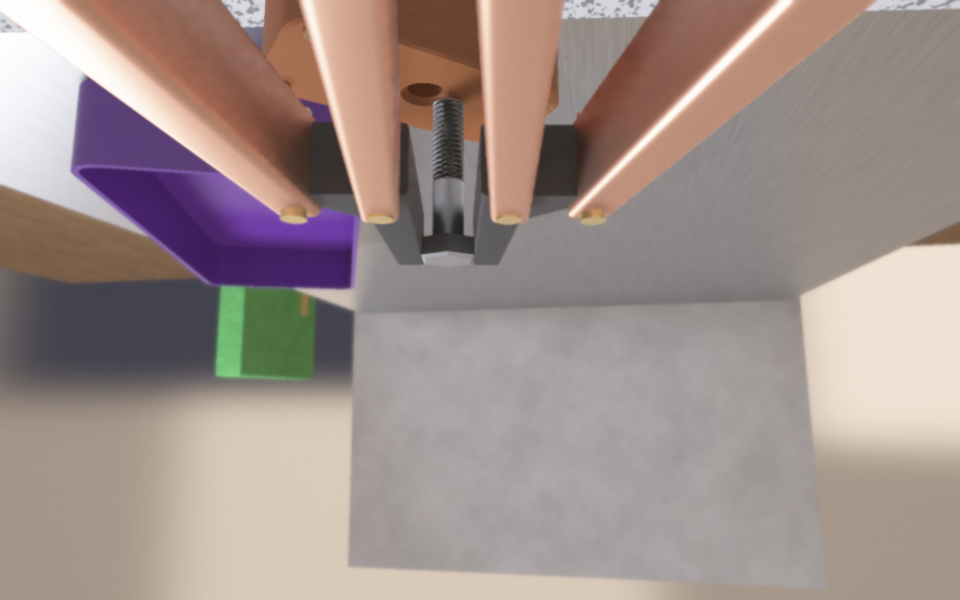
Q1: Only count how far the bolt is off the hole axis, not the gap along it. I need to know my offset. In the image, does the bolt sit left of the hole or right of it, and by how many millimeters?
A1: Right of it, 5.9 mm

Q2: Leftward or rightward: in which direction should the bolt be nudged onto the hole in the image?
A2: Leftward

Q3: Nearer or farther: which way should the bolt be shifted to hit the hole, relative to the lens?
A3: Nearer

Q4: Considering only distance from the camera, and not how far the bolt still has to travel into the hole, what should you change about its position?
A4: Move it closer to the camera
